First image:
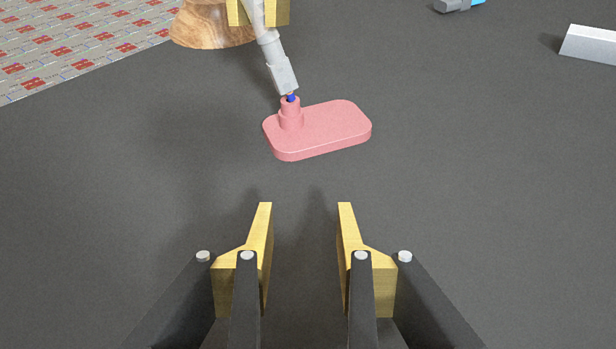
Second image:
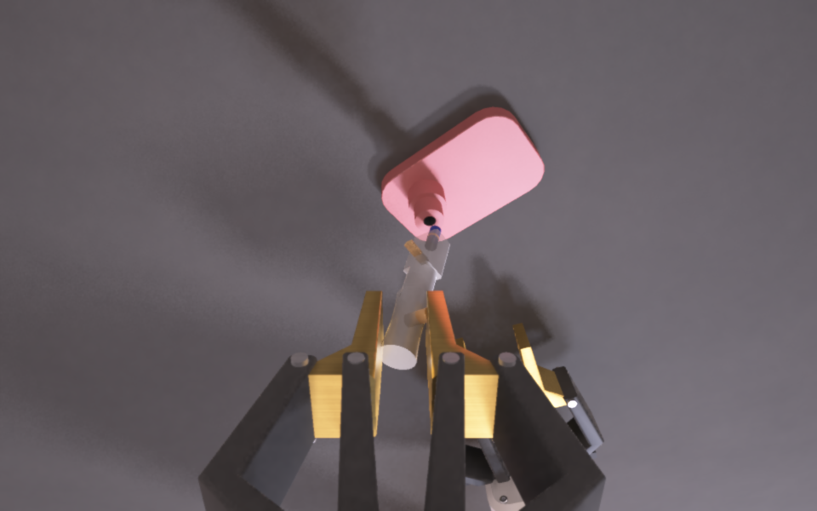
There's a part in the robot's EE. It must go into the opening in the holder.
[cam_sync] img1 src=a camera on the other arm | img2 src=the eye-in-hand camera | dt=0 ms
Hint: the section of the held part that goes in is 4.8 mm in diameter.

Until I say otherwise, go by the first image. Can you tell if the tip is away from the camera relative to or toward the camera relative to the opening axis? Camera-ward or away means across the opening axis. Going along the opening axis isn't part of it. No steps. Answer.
toward
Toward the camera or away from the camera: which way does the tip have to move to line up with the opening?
away
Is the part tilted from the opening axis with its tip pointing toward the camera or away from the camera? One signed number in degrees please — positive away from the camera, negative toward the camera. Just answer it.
-5.8
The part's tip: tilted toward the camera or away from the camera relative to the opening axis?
toward
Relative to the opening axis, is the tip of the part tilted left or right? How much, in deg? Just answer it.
right, 16.1°
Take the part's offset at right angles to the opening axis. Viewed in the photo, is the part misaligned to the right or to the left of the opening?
Right
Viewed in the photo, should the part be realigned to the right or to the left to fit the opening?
Left
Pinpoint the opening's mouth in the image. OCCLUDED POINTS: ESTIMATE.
(290, 100)
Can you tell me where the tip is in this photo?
(292, 99)
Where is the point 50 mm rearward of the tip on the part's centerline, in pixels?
(261, 20)
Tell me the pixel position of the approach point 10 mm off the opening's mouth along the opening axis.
(289, 85)
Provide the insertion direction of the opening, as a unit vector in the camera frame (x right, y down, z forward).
[0.03, 0.74, 0.67]
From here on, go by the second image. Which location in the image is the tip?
(435, 229)
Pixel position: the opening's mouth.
(429, 221)
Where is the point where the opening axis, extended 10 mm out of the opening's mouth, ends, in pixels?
(432, 237)
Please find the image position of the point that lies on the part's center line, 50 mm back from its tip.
(407, 322)
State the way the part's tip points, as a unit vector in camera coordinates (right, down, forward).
[0.23, -0.68, 0.70]
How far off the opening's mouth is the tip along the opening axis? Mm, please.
2.2 mm
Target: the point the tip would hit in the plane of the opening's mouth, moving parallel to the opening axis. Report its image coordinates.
(435, 226)
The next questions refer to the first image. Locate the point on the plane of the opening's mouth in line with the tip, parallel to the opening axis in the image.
(292, 102)
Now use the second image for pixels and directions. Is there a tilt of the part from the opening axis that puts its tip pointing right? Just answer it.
yes
